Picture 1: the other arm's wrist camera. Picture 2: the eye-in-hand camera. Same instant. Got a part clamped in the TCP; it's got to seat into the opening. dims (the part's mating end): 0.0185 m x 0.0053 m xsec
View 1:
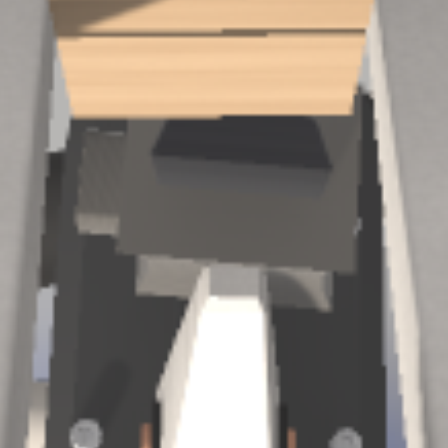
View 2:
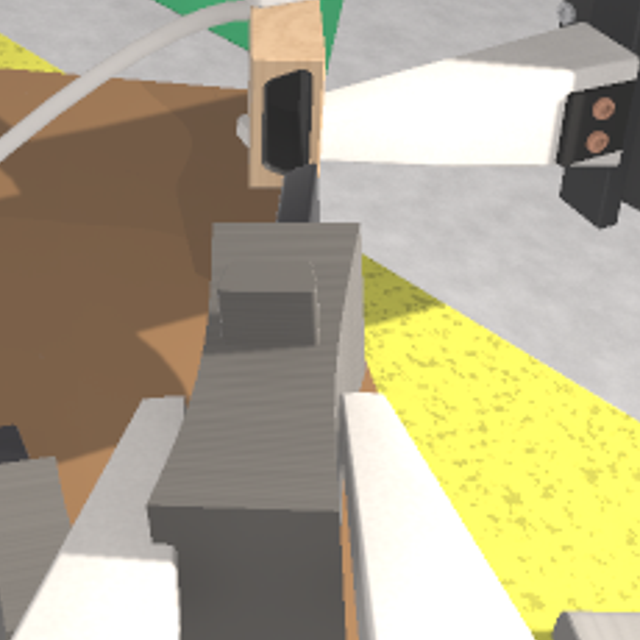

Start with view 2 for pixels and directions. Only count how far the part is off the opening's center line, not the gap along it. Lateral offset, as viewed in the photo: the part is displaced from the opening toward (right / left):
Right
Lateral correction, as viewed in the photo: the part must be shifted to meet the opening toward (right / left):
Left
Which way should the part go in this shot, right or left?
It should go left.
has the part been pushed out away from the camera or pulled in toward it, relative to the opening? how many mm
pushed out away from the camera, 3.3 mm
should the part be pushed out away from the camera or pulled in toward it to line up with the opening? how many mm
pulled in toward the camera, 3.3 mm
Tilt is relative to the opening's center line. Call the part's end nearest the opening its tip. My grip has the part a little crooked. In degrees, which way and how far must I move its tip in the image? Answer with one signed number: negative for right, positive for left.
7°
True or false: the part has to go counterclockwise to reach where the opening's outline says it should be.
False.
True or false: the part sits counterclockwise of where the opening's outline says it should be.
True.
